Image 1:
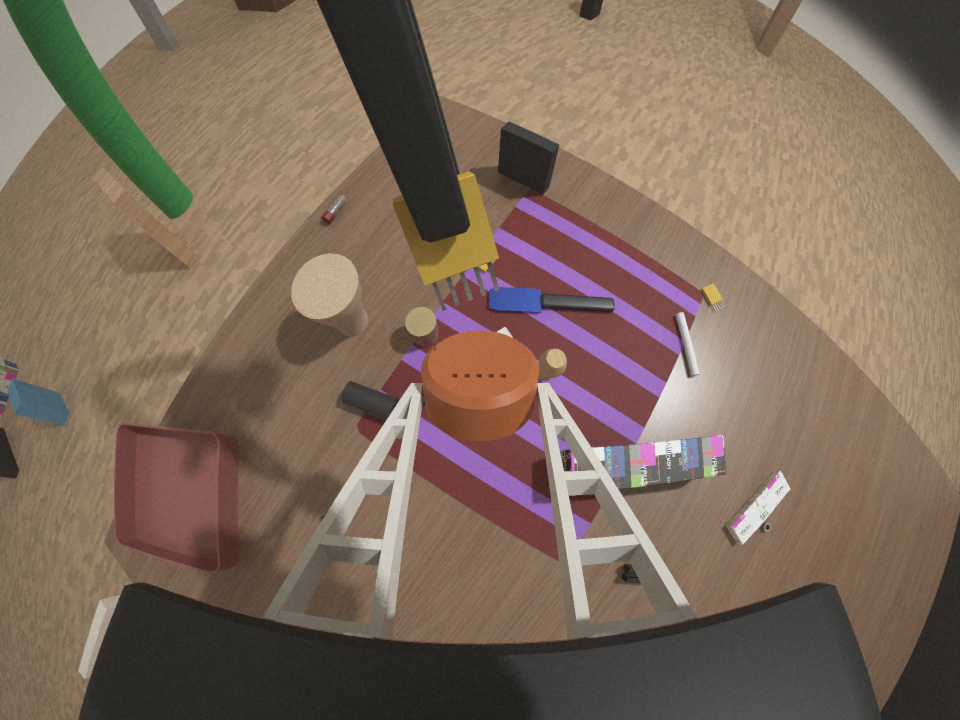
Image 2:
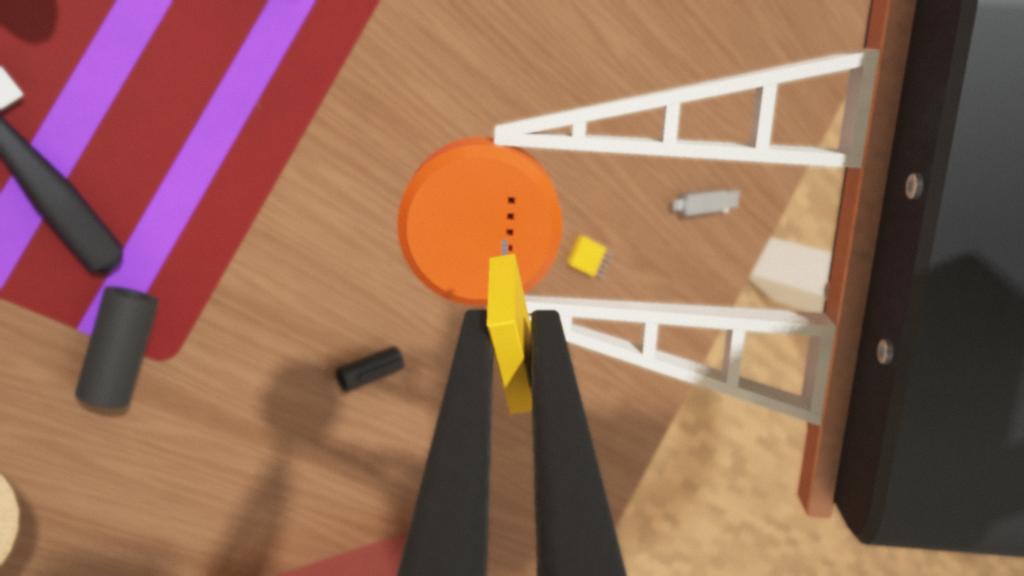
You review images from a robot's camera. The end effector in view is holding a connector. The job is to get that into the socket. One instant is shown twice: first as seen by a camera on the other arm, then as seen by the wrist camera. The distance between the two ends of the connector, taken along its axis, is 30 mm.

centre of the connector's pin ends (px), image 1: (470, 299)
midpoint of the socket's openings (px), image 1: (478, 375)
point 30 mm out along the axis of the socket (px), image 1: (478, 283)
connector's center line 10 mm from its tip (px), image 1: (459, 264)
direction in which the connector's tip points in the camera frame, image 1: [0.27, 0.74, 0.62]
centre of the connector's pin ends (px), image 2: (512, 273)
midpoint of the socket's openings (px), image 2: (509, 232)
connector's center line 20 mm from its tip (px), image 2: (512, 333)
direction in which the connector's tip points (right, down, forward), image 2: [0.00, -0.53, 0.85]
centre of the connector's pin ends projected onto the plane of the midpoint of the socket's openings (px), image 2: (511, 241)
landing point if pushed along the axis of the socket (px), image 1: (472, 376)
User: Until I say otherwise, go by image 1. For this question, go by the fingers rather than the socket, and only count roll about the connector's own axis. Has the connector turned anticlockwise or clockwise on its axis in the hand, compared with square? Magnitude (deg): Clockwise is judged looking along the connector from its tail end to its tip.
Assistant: 11° anticlockwise
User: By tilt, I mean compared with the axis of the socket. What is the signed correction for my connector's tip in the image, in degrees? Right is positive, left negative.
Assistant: -15°
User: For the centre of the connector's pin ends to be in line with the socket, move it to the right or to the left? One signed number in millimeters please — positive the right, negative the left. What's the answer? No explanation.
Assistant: 2
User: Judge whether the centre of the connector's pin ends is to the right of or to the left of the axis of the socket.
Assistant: left
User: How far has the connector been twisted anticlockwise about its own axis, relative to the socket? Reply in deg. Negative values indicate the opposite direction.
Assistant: 14
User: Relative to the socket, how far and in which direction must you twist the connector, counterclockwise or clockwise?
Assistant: Twist it 14° clockwise.
